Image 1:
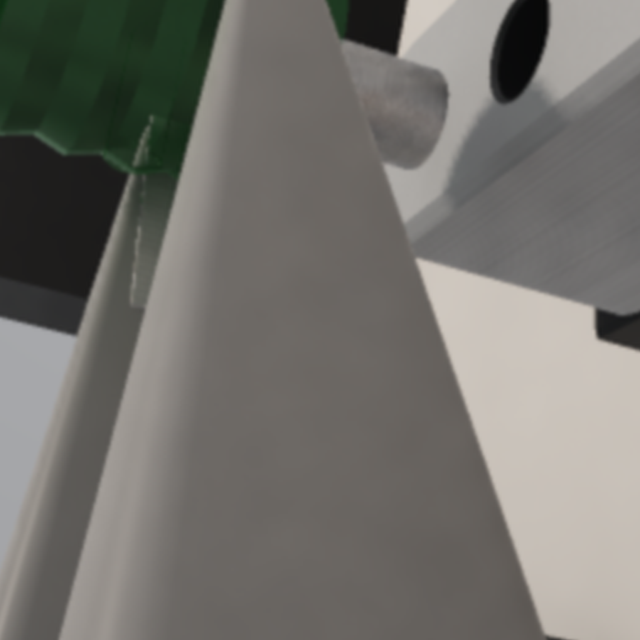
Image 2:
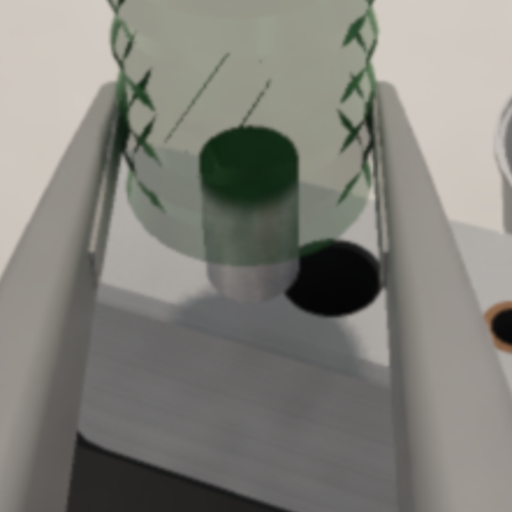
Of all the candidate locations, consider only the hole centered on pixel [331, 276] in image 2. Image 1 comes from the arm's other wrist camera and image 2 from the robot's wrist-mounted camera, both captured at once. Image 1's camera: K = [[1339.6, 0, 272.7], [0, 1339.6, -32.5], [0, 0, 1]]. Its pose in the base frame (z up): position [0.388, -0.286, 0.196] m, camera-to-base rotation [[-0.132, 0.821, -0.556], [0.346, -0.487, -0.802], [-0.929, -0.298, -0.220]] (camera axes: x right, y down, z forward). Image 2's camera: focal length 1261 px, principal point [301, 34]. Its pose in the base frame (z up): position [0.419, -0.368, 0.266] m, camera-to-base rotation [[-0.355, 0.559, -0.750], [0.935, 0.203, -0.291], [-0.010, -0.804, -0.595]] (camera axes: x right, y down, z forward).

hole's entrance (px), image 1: [518, 44]
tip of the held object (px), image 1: [425, 120]
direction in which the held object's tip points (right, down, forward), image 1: [0.92, 0.31, 0.23]
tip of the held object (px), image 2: [252, 269]
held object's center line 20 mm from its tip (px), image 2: [248, 159]
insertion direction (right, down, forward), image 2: [0.01, 0.80, 0.59]
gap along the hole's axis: 8 mm
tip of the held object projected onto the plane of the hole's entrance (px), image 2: [254, 307]
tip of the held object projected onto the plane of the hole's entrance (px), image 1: [483, 138]
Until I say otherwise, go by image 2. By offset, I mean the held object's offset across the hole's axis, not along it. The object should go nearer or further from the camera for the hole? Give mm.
Further, 5 mm.
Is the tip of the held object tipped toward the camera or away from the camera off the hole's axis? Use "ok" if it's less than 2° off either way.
ok
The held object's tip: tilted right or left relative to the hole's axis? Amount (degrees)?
1° left
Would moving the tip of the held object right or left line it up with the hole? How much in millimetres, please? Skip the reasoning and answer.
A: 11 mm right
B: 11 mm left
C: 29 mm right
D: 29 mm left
A
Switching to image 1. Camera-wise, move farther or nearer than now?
Nearer
